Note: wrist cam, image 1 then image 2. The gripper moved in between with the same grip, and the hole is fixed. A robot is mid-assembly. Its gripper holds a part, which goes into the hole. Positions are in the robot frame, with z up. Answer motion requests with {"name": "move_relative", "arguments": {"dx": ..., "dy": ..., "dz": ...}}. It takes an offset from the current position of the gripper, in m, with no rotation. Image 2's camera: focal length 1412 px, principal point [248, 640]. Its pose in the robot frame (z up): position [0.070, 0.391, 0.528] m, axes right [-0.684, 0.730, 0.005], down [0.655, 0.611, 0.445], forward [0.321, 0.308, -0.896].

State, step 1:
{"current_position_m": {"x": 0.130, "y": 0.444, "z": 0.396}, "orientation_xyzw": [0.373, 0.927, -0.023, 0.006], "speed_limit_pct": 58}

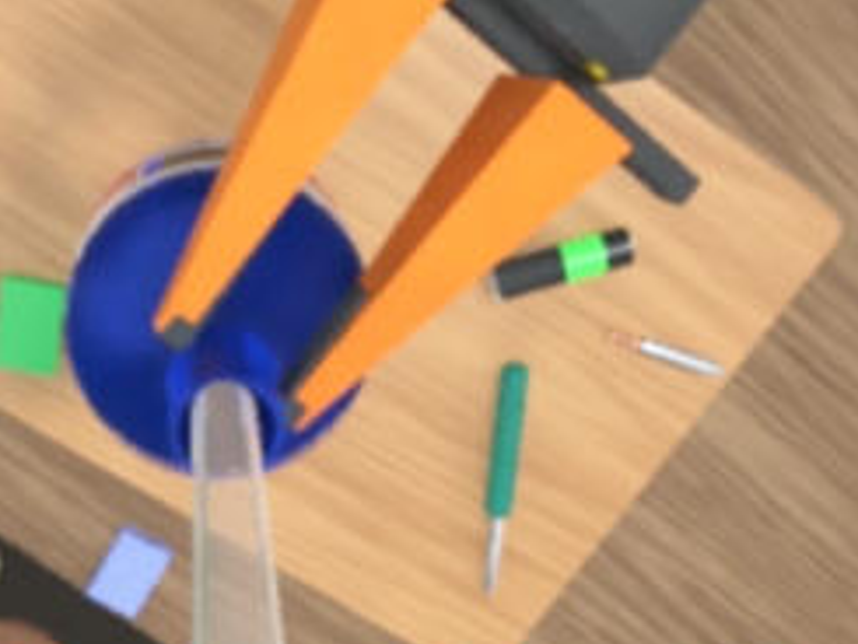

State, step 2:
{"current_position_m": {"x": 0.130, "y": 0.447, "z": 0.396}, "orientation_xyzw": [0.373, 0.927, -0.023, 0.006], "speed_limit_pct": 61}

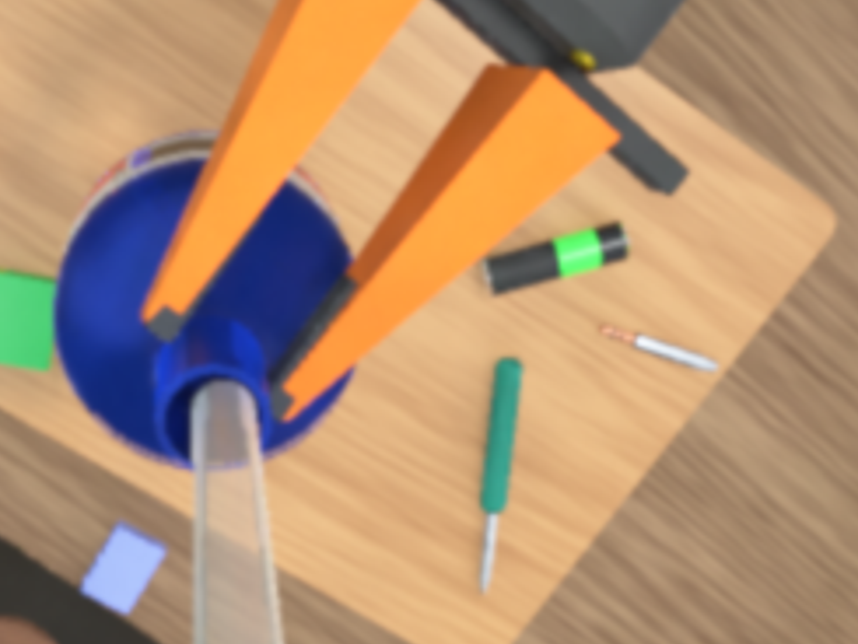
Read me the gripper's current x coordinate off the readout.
0.130 m
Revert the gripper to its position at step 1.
{"name": "move_relative", "arguments": {"dx": 0.000, "dy": -0.003, "dz": 0.000}}
